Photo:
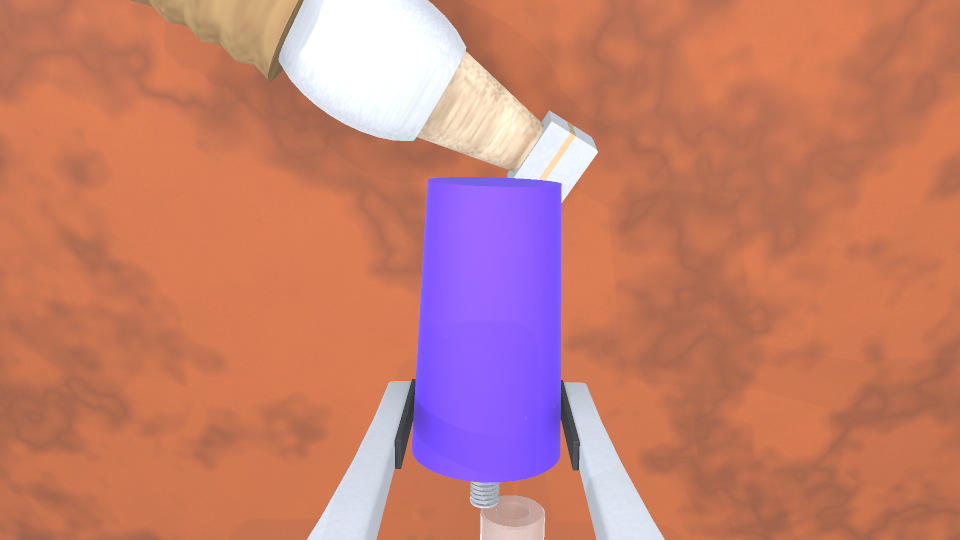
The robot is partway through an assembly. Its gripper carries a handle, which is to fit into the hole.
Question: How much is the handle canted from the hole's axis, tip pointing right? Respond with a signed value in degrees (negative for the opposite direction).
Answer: -1
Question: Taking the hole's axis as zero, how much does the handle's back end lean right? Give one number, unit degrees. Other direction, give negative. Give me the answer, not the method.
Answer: 1
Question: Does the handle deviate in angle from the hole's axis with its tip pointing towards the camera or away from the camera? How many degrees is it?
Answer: Towards, 1°
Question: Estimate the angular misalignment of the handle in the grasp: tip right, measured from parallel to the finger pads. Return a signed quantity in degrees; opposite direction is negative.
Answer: -1
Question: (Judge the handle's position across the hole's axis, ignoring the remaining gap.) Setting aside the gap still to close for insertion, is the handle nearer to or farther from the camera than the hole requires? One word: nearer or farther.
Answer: farther
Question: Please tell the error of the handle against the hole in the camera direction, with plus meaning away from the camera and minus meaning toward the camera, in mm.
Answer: +3 mm
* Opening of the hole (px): (512, 510)
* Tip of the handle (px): (484, 501)
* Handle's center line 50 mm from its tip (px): (492, 257)
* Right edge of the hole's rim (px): (529, 510)
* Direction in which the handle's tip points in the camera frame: [-0.03, 0.98, 0.19]
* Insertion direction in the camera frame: [-0.01, 0.98, 0.20]
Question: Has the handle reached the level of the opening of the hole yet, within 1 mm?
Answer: Yes
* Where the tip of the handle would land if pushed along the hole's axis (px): (484, 502)
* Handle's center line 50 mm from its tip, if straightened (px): (488, 258)
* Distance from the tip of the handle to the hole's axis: 6 mm
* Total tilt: 1°
